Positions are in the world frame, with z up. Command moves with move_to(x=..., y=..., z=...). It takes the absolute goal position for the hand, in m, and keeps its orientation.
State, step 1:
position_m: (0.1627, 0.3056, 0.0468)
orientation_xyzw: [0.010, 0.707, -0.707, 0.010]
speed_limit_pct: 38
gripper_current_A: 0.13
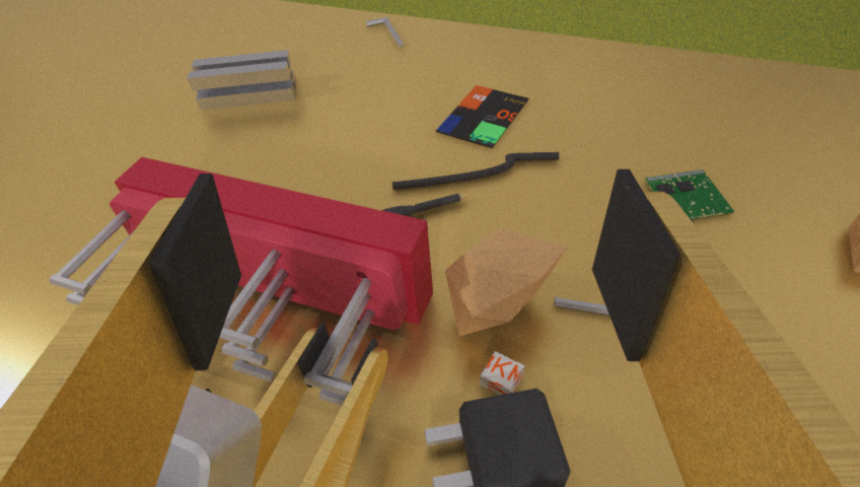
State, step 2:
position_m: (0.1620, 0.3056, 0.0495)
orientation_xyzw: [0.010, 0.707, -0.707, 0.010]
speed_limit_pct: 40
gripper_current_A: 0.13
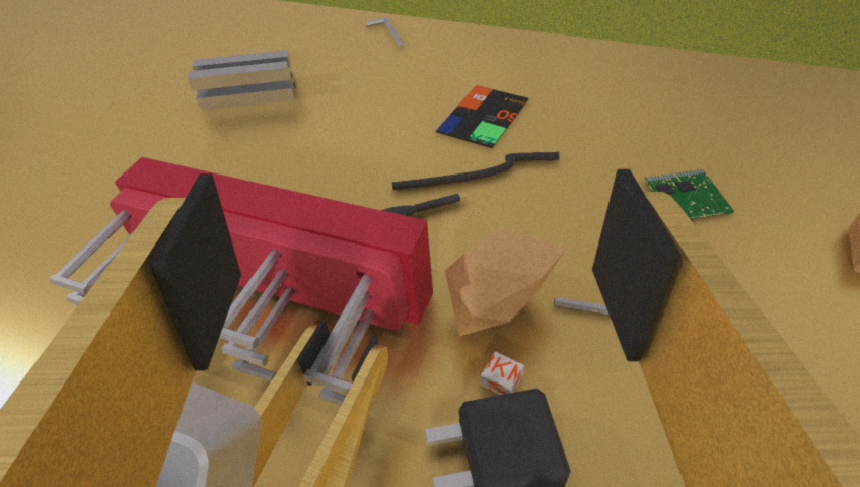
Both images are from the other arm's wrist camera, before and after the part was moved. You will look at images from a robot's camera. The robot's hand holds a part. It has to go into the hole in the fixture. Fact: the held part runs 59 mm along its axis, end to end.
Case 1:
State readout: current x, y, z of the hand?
(0.1620, 0.3056, 0.0495)
